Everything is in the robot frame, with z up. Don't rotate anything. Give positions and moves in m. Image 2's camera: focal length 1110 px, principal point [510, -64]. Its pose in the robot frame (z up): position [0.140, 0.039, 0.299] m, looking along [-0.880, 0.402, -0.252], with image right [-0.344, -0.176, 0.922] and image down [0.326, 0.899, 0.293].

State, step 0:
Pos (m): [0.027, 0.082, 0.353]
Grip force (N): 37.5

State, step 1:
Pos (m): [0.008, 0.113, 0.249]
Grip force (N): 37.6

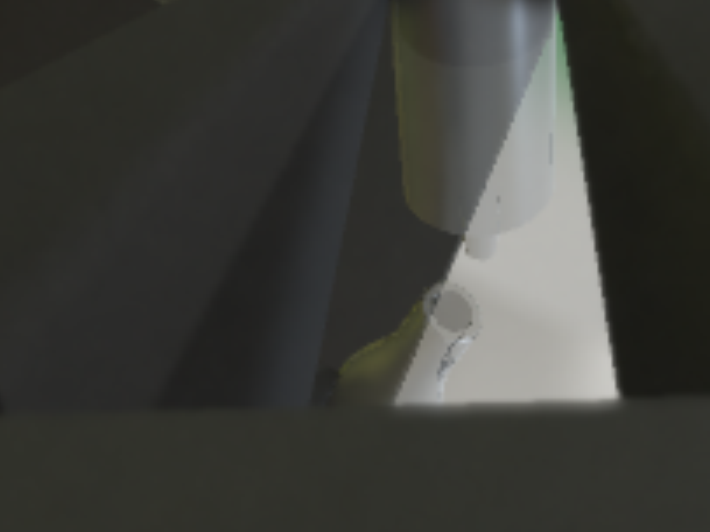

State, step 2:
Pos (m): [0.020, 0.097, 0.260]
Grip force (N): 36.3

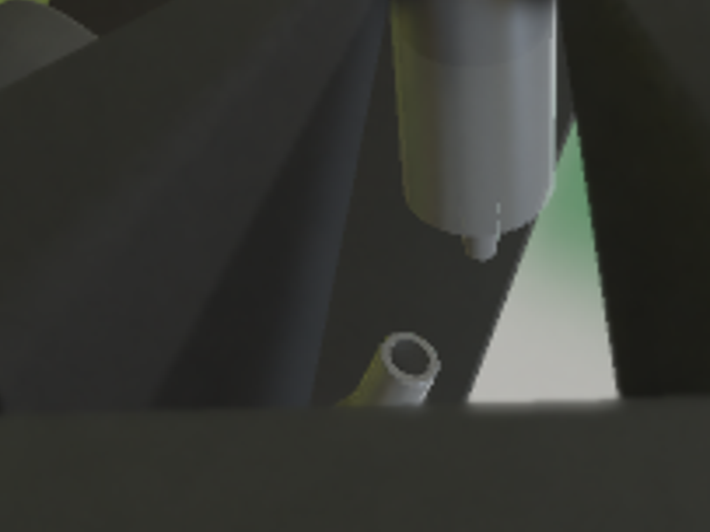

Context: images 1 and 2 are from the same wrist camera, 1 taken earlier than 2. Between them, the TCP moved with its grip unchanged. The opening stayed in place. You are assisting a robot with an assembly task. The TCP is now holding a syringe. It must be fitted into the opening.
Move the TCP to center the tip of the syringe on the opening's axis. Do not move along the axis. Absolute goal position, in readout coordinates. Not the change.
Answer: [0.018, 0.097, 0.259]

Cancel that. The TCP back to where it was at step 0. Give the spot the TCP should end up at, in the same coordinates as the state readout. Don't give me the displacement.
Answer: [0.027, 0.082, 0.353]
